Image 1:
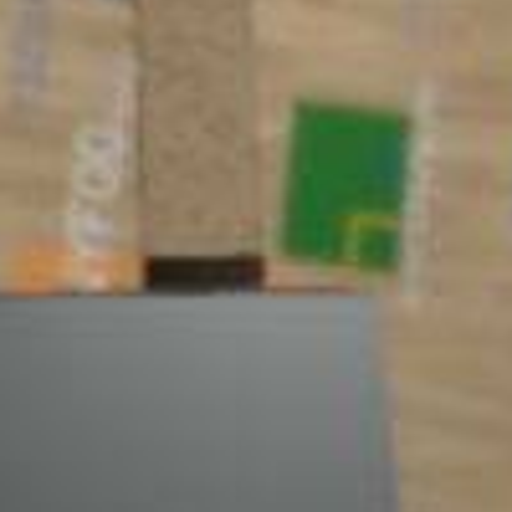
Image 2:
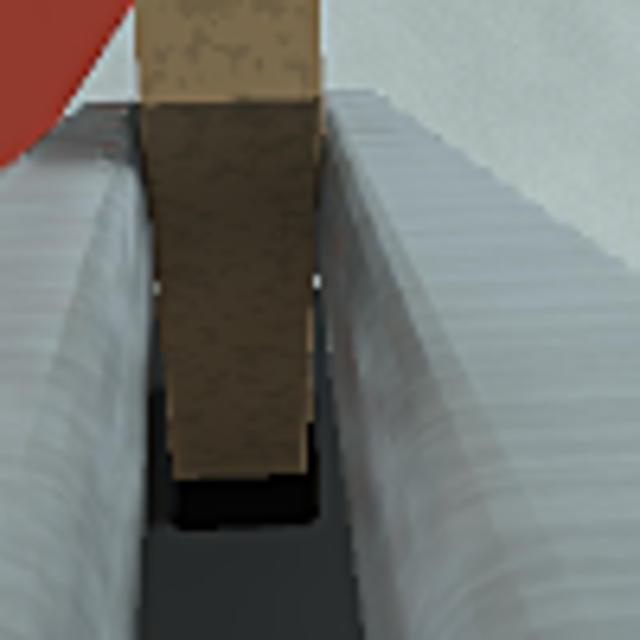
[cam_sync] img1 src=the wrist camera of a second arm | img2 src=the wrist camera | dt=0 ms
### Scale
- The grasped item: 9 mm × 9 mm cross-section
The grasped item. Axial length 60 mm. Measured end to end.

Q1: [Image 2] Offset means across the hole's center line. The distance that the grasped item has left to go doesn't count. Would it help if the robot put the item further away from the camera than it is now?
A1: No
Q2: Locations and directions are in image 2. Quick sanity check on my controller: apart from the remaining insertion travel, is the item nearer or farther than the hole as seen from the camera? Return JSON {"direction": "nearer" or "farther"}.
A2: {"direction": "farther"}
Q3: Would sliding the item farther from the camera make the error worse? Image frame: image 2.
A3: Yes
